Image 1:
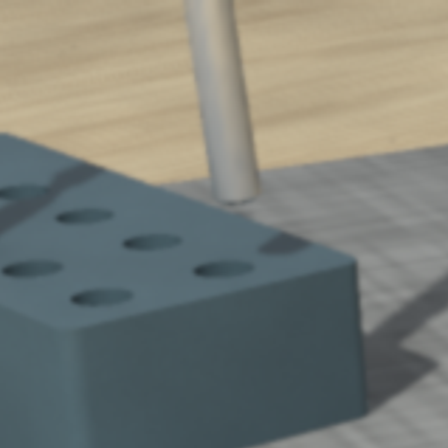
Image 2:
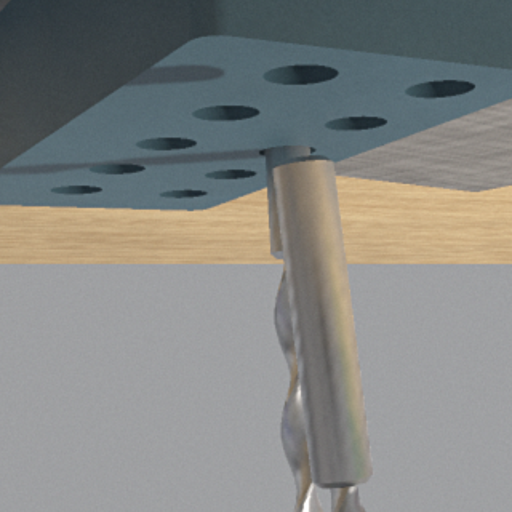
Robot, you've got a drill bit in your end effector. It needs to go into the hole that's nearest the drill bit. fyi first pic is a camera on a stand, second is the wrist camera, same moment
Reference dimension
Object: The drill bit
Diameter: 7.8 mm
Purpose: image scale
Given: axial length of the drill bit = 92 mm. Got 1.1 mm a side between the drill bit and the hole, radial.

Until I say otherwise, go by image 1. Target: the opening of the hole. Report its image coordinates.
(223, 269)

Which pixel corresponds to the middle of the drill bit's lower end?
(238, 198)

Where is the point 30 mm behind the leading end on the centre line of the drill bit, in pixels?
(210, 16)

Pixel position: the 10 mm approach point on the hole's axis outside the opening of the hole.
(218, 209)

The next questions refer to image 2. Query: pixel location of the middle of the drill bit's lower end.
(302, 160)

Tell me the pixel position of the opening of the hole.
(300, 75)

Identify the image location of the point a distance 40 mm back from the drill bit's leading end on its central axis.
(342, 472)

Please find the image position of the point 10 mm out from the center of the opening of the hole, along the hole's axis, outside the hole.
(305, 150)

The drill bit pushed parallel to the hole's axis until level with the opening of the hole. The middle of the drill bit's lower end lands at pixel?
(297, 67)

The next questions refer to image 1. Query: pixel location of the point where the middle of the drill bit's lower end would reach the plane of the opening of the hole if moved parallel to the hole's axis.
(244, 270)

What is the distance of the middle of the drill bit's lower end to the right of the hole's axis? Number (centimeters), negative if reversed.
0.33

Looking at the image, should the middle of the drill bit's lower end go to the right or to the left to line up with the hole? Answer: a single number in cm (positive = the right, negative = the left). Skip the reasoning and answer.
-0.33

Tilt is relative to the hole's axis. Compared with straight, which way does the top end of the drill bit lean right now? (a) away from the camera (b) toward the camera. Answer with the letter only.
b

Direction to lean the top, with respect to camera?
Away from the camera.

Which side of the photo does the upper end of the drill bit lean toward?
The left.

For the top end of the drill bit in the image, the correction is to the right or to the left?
right

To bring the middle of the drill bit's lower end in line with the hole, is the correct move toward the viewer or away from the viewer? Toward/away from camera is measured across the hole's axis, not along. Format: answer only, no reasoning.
Away

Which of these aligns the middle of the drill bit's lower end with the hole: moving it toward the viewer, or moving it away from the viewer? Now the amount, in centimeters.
Away, 0.14 cm
